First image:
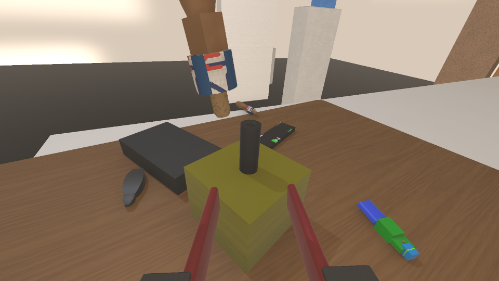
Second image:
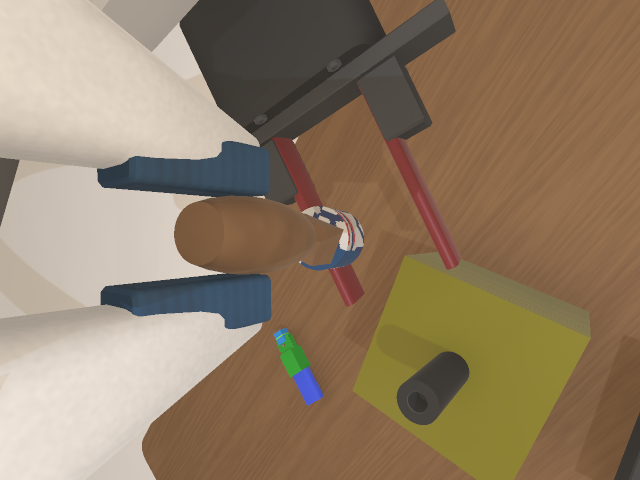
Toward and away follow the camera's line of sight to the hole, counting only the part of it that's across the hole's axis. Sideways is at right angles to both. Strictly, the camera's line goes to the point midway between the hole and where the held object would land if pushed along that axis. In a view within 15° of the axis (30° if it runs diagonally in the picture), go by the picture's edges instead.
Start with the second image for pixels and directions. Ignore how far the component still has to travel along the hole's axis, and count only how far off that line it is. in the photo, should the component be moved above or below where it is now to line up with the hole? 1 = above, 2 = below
2

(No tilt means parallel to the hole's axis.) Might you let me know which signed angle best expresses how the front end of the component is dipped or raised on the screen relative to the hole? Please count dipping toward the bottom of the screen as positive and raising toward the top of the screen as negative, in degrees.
-4°

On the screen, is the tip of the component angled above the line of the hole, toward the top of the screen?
Yes

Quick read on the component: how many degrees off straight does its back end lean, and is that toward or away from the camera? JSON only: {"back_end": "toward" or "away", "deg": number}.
{"back_end": "toward", "deg": 10}

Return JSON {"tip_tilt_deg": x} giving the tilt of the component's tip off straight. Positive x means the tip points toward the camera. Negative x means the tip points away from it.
{"tip_tilt_deg": -10}

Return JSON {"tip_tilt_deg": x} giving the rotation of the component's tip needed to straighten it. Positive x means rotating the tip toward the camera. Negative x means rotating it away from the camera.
{"tip_tilt_deg": 10}
